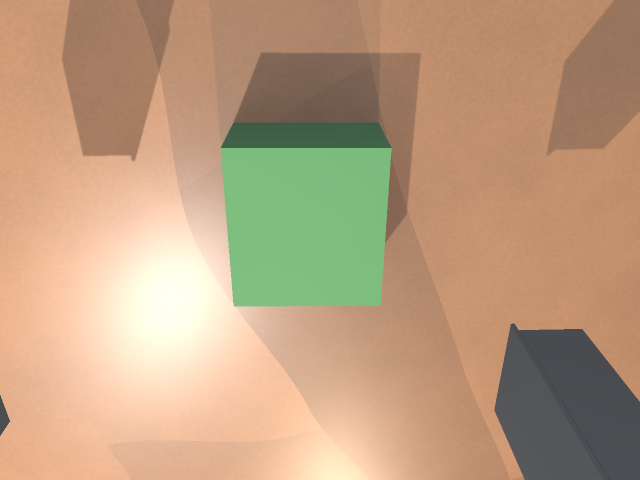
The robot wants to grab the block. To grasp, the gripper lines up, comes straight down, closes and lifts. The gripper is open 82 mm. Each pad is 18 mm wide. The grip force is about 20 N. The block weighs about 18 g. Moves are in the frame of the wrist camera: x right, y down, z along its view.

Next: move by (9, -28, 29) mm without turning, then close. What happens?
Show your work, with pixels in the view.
Open fingertips: (119, 214) and (496, 208)
Their height above the table: 6 mm
Way in: clear.
The fingers overlap it by 13 mm from their tips.
Width at the pads: 30 mm
Once gripped, the pads press on it head-on.
Weight: about 18 g
Center of mass: (306, 213), 1 mm horizontally from the middle of where it's gripped
The pads can hold that.
Answer: It's held firmly, and lifts cleanly.

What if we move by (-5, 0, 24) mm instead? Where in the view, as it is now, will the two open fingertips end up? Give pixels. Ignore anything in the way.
(43, 348) and (436, 339)
